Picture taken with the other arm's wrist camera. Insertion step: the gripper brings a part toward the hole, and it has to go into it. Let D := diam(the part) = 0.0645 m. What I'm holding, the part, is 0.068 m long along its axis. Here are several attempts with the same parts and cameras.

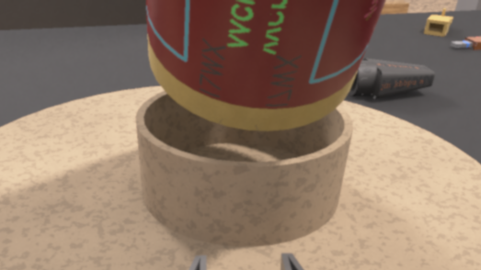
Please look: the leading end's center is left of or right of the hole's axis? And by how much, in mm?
right, 1.5 mm
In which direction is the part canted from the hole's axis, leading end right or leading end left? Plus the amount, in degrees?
left, 5°
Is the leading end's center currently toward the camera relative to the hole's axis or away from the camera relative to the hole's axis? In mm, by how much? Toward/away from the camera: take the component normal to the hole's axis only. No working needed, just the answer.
away, 3.9 mm
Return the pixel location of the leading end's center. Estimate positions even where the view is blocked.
[251, 60]

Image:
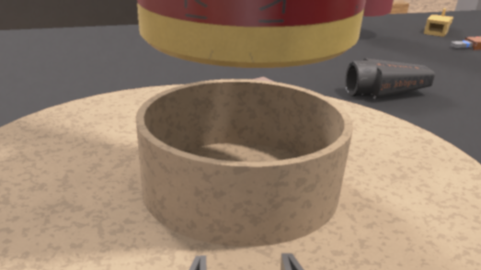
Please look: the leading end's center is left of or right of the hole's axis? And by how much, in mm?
0.0 mm
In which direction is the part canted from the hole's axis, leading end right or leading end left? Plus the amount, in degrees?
0°
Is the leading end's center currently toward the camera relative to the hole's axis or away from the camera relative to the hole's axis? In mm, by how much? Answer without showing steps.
away, 0.3 mm
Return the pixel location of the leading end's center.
[247, 36]

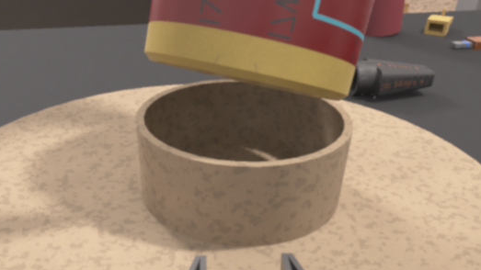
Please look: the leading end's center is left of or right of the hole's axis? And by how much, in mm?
left, 0.2 mm
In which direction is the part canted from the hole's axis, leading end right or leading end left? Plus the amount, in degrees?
left, 10°
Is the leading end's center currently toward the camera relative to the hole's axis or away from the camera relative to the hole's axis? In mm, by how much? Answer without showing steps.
away, 0.1 mm
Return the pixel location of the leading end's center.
[244, 80]

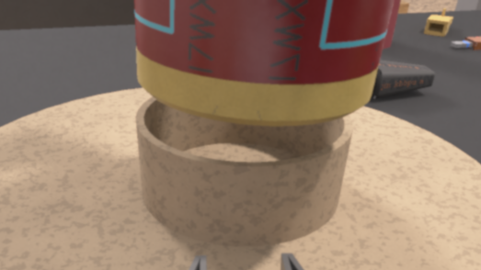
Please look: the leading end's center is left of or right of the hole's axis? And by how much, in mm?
right, 2.3 mm
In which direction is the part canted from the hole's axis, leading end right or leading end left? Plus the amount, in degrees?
left, 2°
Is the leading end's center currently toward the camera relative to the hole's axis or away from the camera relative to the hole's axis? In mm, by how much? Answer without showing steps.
toward, 18.1 mm
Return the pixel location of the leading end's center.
[252, 86]

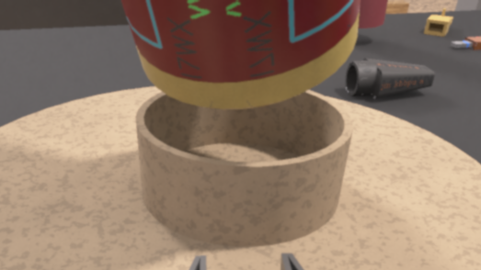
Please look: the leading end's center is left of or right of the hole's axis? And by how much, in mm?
left, 0.2 mm
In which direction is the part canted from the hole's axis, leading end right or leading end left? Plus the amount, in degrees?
right, 9°
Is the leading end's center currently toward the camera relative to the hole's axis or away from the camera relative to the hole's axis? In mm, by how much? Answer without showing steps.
away, 0.1 mm
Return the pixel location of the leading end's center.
[246, 42]

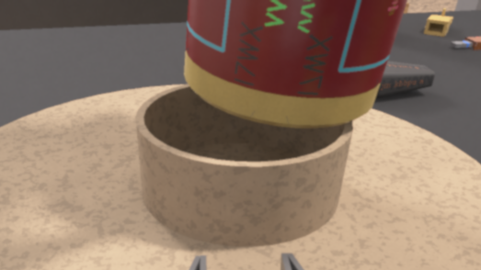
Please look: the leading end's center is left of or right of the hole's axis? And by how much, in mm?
right, 10.8 mm
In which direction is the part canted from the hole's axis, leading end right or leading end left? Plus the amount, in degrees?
left, 5°
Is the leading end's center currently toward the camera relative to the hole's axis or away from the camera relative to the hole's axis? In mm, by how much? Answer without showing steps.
away, 12.1 mm
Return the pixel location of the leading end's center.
[277, 86]

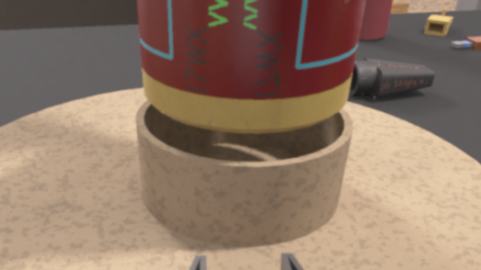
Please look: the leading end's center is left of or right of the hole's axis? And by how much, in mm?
0.0 mm
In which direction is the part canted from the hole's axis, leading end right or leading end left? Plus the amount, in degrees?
0°
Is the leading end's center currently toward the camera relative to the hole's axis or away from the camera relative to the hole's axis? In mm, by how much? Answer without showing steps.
0.0 mm
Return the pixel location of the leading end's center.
[244, 93]

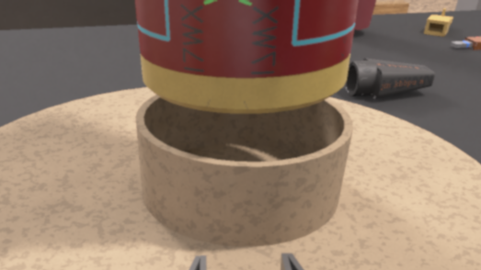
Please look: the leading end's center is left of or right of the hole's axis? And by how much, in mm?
left, 0.7 mm
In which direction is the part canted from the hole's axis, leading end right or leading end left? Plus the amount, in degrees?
right, 2°
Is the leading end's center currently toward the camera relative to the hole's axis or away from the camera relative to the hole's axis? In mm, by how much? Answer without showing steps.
away, 3.1 mm
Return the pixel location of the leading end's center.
[243, 79]
